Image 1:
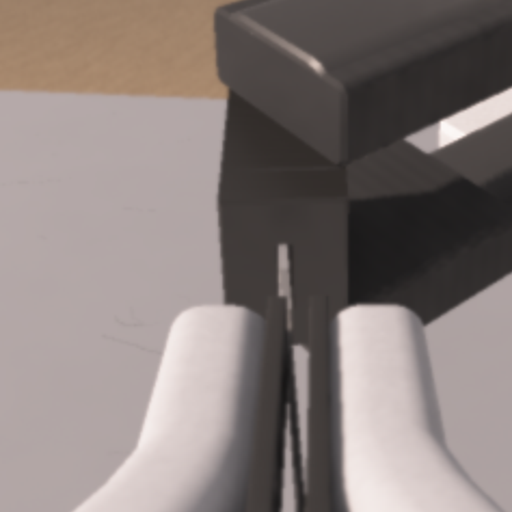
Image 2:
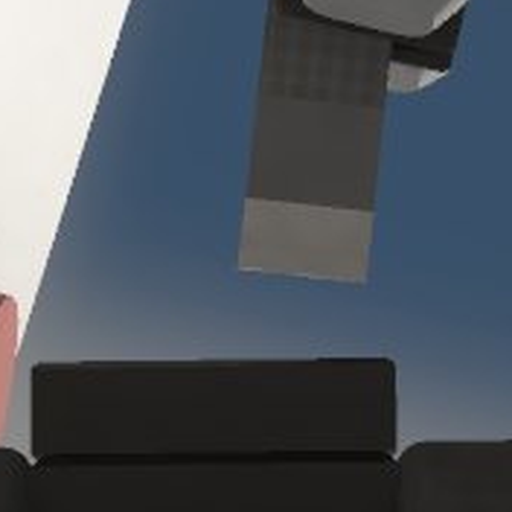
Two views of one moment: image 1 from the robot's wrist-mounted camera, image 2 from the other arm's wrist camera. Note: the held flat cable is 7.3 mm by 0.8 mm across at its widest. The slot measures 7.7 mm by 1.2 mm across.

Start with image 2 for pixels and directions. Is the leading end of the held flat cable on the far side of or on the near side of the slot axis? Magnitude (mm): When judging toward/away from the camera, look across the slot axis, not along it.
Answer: 0 mm
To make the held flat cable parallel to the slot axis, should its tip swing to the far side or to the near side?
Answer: Near side
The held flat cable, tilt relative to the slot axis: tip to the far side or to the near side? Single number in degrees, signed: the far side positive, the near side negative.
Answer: 3
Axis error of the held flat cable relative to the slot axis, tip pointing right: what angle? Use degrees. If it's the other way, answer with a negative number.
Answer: -7
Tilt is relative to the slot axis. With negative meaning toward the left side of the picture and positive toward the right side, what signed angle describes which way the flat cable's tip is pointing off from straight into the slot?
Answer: -7°
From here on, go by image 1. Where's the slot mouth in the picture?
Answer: (285, 277)
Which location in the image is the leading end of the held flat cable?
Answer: (283, 278)
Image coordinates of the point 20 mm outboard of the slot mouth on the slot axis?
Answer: (284, 437)
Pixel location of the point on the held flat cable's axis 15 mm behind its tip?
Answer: (291, 383)
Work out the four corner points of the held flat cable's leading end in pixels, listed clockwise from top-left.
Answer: (278, 244), (286, 244), (287, 310), (279, 310)
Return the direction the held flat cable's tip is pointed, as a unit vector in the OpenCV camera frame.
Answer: [-0.10, -0.36, 0.93]
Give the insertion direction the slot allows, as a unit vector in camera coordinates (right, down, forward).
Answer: [-0.05, -0.48, 0.88]
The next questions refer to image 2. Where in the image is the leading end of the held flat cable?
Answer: (301, 275)
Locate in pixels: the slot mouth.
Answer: (215, 375)
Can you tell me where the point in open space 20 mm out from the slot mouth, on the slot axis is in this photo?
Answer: (211, 32)
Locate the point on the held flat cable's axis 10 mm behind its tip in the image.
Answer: (320, 103)
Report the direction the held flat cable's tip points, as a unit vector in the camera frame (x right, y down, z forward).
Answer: [-0.11, 0.99, -0.09]
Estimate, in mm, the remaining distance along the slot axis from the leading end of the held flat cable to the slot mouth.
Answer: 6 mm
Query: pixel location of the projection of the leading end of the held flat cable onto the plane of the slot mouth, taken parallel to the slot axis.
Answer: (303, 374)
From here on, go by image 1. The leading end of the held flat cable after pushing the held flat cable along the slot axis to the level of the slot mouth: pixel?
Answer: (283, 239)
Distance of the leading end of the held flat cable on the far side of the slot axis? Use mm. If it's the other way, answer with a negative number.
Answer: -5
